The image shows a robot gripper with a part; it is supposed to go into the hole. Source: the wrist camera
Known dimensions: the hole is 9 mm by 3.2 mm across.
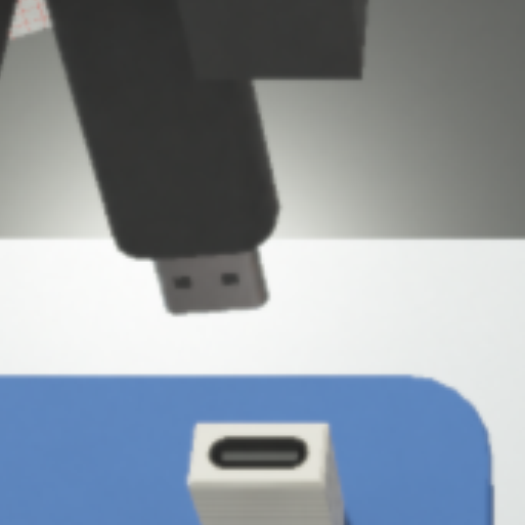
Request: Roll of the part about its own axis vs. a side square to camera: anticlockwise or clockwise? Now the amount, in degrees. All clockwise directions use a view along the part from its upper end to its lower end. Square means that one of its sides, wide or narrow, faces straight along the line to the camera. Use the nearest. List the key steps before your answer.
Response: Across its lower end, its midline runs from (165, 308) to (270, 301)
Square to the camera, that would run from (165, 319) to (270, 290)
So it's rolled about 18° clockwise
=> 18 degrees clockwise
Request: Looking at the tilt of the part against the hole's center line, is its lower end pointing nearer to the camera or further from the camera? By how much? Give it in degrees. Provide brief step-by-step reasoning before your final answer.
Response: Lower end at (218, 305)
20 mm back along its center line: (162, 83)
If it were straight, that would be at (176, 151)
The difference has a component of 82.3 px further from the camera
At about 11.26 px/mm, that's 82.3 / 11.26 = 7.3 mm
Its upper end leans asin(7.3 / 20) = 21° that way, so its lower end points nearer to the camera
=> 21 degrees nearer
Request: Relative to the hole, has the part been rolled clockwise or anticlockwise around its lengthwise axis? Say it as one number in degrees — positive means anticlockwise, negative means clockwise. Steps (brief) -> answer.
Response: Across its lower end, its midline runs from (165, 308) to (270, 301)
Matched to the hole, that would run from (165, 308) to (270, 301)
So it's rolled about 0°
=> 0
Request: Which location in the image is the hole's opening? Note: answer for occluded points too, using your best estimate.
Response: (258, 452)
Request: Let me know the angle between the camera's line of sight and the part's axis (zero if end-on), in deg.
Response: 54
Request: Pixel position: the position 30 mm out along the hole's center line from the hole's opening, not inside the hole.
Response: (210, 271)
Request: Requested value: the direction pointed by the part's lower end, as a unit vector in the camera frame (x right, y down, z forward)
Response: [0.11, 0.86, 0.51]
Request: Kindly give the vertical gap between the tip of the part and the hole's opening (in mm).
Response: 25.2
